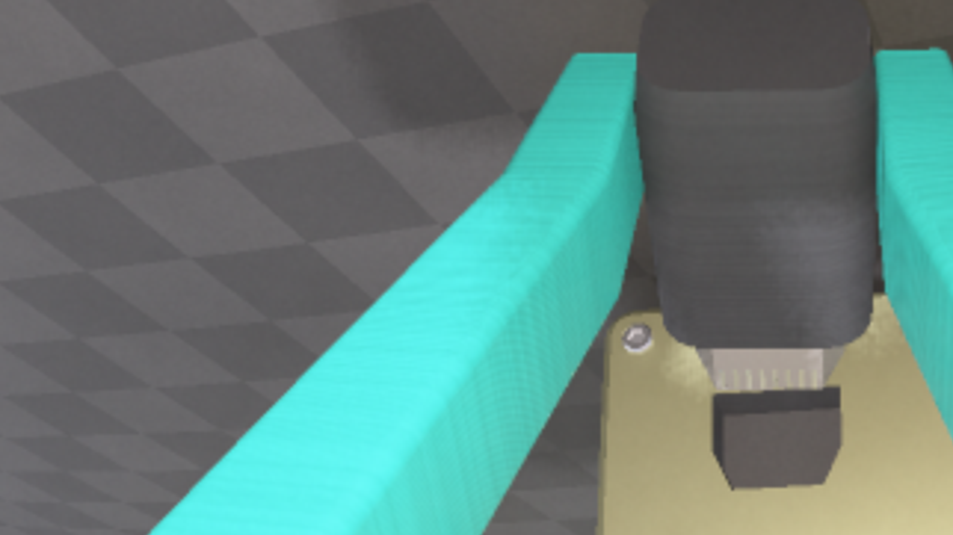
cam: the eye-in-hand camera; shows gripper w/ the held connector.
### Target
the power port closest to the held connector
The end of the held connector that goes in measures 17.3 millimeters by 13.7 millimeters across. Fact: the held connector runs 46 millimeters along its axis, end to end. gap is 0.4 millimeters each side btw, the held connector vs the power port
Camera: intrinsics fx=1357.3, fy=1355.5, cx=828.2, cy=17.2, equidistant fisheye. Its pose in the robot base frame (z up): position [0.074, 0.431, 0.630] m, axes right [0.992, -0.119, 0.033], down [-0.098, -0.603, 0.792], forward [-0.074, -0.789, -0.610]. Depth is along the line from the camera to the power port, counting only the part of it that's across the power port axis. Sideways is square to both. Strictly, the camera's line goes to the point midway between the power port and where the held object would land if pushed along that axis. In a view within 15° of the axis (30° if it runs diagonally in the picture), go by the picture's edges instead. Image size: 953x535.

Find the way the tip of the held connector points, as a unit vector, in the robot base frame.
[-0.12, -0.96, 0.25]
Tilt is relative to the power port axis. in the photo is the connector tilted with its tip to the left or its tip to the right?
left
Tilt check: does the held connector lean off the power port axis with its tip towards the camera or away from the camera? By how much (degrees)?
towards, 11.5°
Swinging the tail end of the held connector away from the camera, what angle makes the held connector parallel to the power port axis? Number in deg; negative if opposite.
-11.5
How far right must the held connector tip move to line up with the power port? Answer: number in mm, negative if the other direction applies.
-4.0
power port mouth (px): (776, 438)
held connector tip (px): (770, 344)
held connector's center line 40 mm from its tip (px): (756, 85)
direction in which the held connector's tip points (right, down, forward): [0.01, 0.79, 0.61]
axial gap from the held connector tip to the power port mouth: 30.4 mm
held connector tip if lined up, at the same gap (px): (737, 351)
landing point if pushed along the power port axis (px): (805, 431)
